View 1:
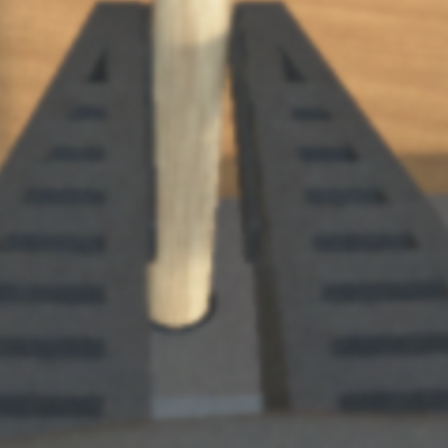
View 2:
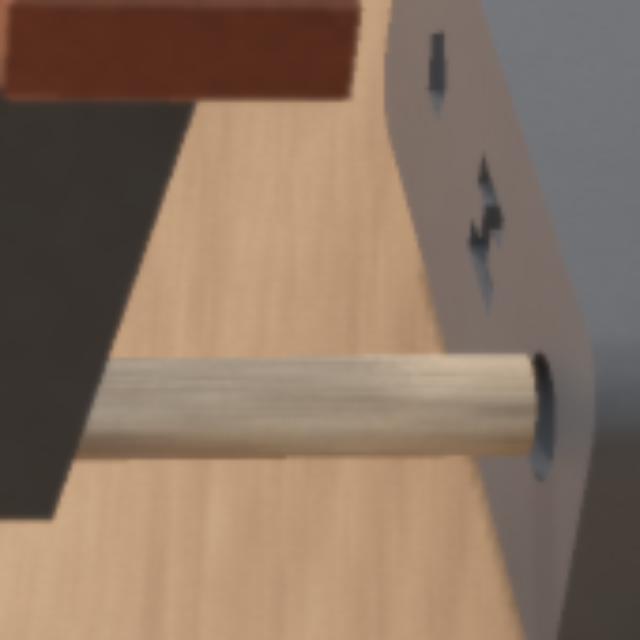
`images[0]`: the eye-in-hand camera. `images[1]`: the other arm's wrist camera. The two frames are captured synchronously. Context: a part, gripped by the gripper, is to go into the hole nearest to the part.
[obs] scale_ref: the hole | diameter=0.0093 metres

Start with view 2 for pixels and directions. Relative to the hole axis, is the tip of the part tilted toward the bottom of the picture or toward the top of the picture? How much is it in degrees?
0°

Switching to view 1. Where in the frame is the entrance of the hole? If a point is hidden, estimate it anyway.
(173, 300)

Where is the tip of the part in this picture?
(174, 300)

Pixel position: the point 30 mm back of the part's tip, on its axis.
(187, 89)

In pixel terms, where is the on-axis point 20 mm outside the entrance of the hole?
(181, 167)

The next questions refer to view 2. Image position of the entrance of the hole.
(540, 416)

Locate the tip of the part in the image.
(524, 405)

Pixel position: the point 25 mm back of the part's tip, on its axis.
(172, 408)

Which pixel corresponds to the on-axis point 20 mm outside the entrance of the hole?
(261, 419)

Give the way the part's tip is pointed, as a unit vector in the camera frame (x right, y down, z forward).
[0.98, 0.00, 0.22]

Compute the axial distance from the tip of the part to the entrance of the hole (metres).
0.001 m

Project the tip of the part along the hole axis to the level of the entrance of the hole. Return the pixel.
(542, 405)

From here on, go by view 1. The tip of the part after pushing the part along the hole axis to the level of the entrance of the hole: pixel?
(173, 308)
